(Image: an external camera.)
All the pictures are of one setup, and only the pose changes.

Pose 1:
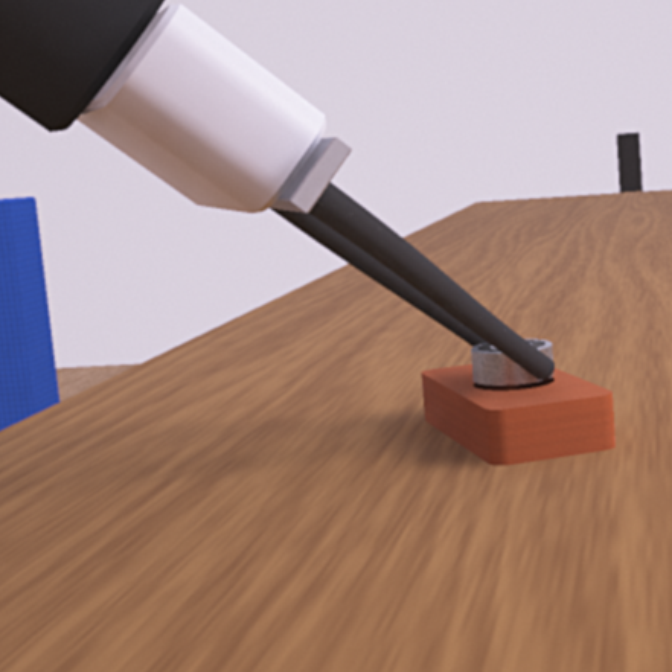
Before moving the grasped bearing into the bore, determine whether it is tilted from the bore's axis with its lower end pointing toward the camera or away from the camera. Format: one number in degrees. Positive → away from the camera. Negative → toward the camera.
0

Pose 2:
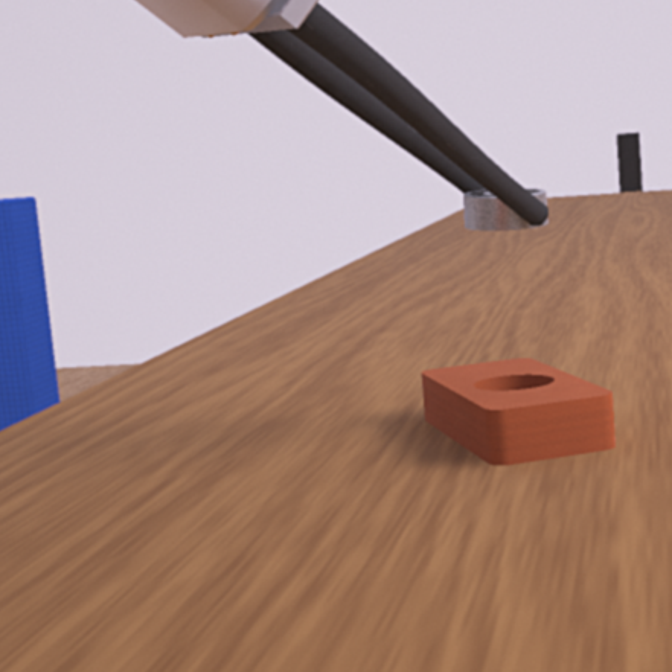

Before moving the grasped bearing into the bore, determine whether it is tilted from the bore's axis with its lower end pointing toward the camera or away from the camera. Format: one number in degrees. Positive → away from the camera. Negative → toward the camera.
+3

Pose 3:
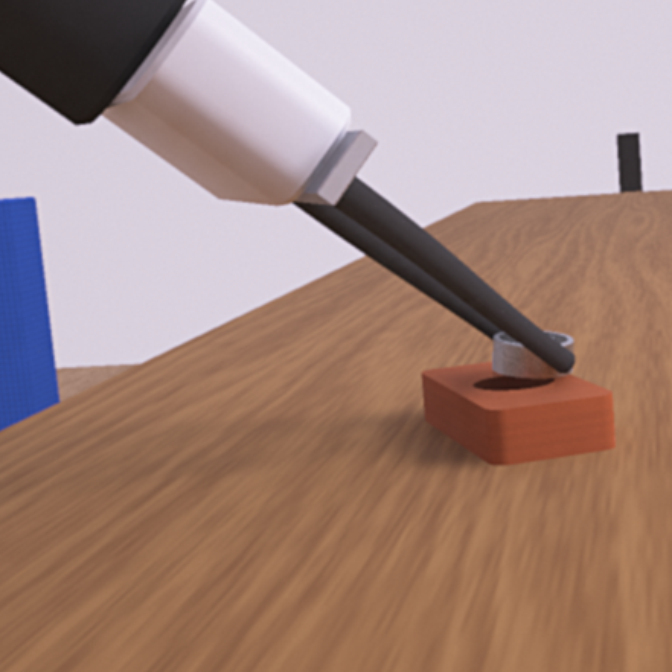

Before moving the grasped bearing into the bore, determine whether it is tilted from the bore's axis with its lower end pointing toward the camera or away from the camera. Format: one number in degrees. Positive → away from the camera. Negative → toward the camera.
+3

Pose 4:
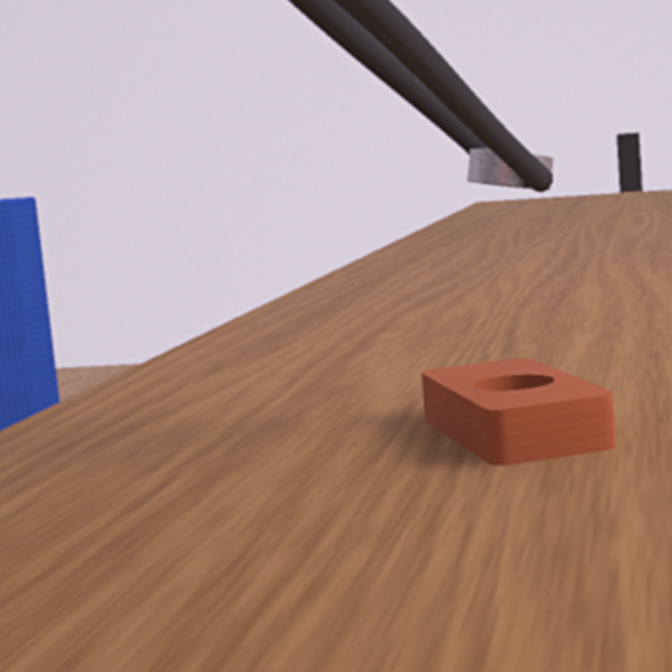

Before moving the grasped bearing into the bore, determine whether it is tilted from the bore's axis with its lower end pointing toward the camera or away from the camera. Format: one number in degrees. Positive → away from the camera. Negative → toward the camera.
-4
